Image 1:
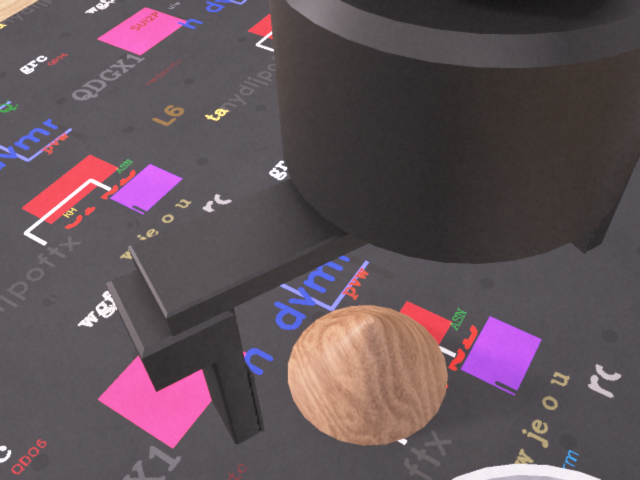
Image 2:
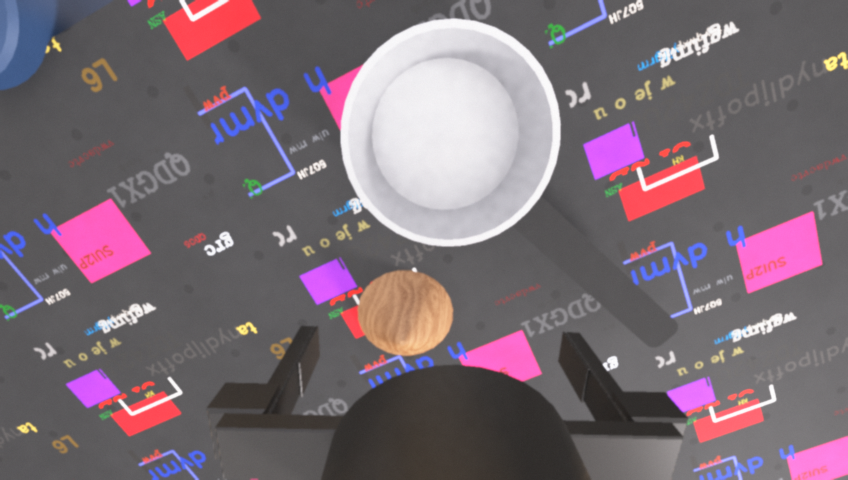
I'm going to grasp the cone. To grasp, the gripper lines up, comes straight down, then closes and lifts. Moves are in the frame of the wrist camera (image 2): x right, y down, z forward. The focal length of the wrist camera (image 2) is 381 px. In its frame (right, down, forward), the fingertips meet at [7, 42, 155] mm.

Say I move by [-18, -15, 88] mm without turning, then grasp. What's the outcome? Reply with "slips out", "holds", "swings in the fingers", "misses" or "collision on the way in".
misses
